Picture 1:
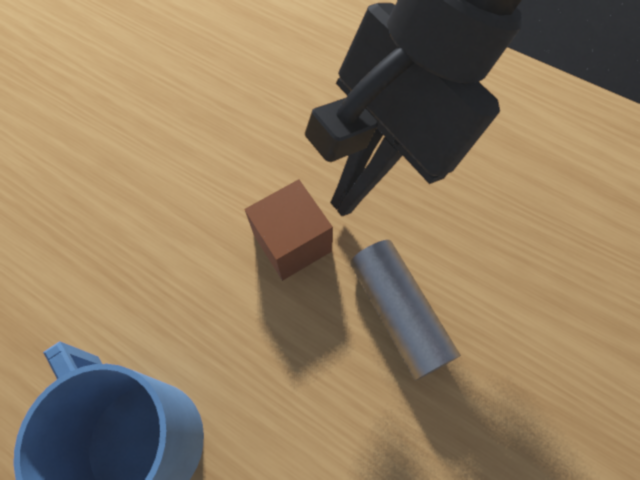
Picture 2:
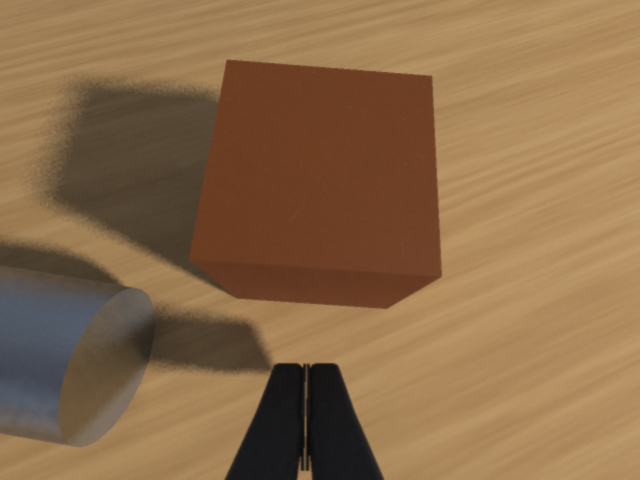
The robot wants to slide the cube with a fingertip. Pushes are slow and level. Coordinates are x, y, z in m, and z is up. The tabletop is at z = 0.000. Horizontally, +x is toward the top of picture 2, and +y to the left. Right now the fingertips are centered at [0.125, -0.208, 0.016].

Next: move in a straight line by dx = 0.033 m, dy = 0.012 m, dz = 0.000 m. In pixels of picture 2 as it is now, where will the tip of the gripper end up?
[266, 267]

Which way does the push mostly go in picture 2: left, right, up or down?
up

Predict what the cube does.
It slides, and turns clockwise by about 15° (seen from above).
